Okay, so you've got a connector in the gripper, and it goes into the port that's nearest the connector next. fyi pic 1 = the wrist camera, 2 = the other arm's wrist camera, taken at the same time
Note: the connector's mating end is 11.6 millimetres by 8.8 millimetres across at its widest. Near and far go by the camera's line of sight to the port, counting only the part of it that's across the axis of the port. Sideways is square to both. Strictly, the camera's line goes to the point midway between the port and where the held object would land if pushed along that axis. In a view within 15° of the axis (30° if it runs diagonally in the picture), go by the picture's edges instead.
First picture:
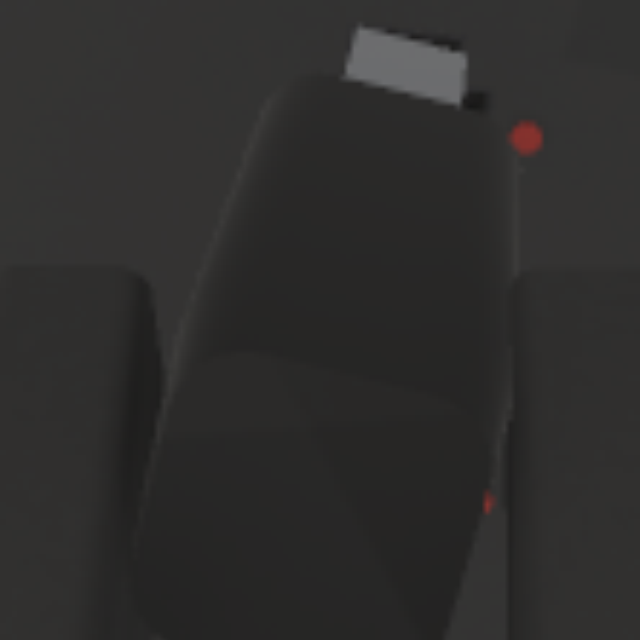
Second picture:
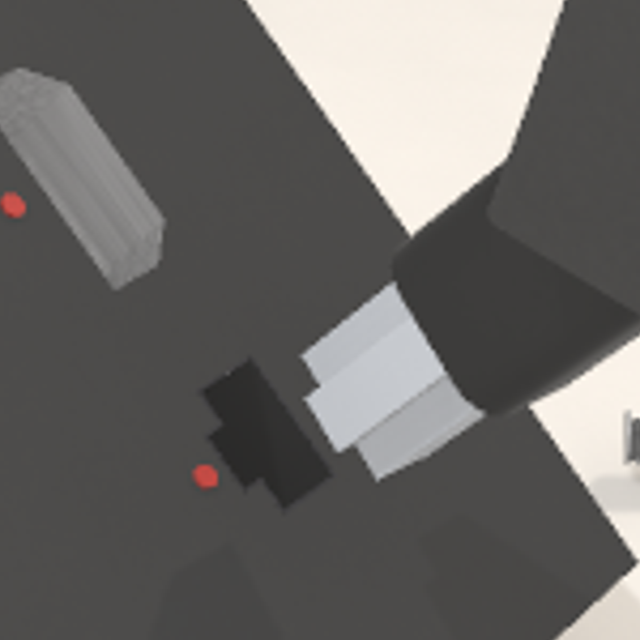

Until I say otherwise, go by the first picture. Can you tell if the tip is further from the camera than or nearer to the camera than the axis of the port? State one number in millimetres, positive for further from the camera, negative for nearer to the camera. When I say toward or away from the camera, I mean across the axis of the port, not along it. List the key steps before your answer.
The first picture: tip at [389, 130], port at [397, 122]
The second picture: tip at [363, 407], port at [267, 434]
Let g be the gap along the axis, d the offset away from the first picture's camera, and s the offset to the right in the first picture
s ≈ -0.4 mm
In the first picture it looks 0.5 mm out along the axis: 0.29 g + 0.96 d = 0.5
In the second picture it looks 7.5 mm out along the axis: 0.68 g - 0.01 d - 0.73 s = 7.5
Solving: g = 10.6 mm, d = -2.7 mm
So: -2.7

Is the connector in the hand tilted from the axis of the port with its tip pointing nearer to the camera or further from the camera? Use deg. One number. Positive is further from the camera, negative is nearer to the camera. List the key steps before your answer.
Tip at [389, 130]
30 mm back along its center line: [348, 334]
If it were straight, that would be at [372, 321]
The difference has a component of 15.6 px further from the camera
At about 19.66 px/mm, that's 15.6 / 19.66 = 0.8 mm
Its tail end leans asin(0.8 / 30) = 2° that way, so its tip points nearer to the camera
So: -2

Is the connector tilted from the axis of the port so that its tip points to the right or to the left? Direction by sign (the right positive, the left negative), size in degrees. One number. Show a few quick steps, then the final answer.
Tip at [389, 130]
30 mm back along its center line: [348, 334]
If it were straight, that would be at [372, 321]
The difference has a component of 23.1 px to the left
At about 21.3 px/mm, that's 23.1 / 21.3 = 1.1 mm
Its tail end leans asin(1.1 / 30) = 2° that way, so its tip points to the right
So: 2

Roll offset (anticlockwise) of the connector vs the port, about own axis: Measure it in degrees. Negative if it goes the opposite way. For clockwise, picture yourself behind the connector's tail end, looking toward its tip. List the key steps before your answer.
Across its tip, its midline runs from [317, 112] to [460, 148]
Matched to the port, that would run from [316, 121] to [462, 139]
So it's rolled about 8° clockwise
So: -8

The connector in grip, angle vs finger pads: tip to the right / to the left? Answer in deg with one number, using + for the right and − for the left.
2
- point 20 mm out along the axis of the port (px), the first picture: [388, 227]
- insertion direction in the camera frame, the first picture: [0.01, -0.38, 0.93]
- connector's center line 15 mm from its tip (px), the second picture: [479, 319]
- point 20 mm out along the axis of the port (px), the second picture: [412, 330]
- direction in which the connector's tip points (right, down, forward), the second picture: [-0.62, 0.42, 0.66]
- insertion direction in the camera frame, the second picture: [-0.62, 0.38, 0.68]
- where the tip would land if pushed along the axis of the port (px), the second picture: [289, 458]
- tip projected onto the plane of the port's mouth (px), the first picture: [393, 81]
